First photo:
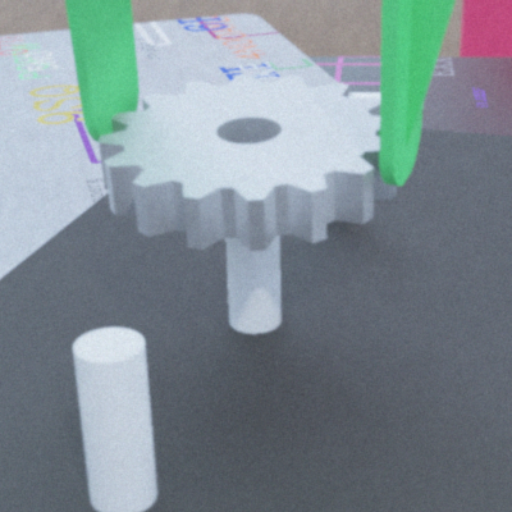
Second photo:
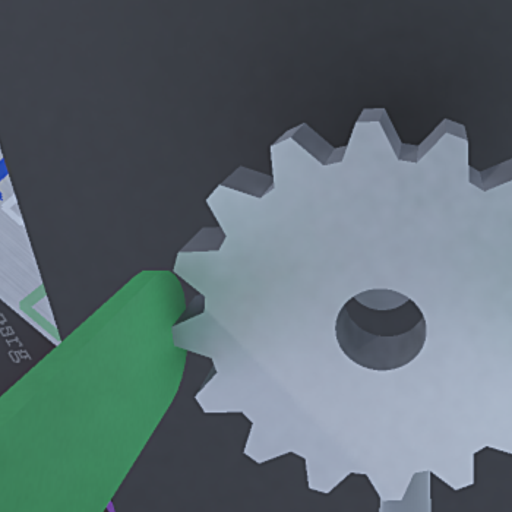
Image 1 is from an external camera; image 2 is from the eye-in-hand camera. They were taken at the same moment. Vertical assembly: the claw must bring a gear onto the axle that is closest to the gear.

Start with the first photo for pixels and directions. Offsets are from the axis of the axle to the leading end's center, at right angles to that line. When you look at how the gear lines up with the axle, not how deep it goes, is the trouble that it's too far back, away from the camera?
Yes
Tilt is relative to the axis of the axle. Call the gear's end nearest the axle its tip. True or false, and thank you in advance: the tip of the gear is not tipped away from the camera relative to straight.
False
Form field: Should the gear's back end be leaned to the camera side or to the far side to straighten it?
The back end should be leaned 5° to the far side.
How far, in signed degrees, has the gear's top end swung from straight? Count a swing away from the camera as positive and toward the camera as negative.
-5°
